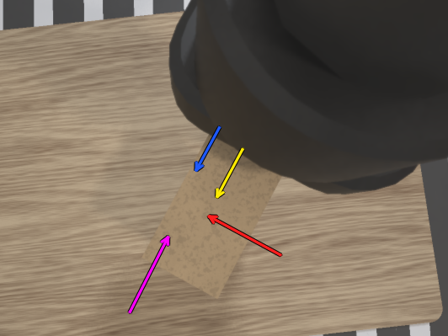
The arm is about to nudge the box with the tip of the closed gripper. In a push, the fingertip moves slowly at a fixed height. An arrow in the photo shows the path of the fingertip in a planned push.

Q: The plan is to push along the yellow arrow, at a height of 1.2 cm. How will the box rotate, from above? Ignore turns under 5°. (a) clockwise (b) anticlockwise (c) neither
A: c
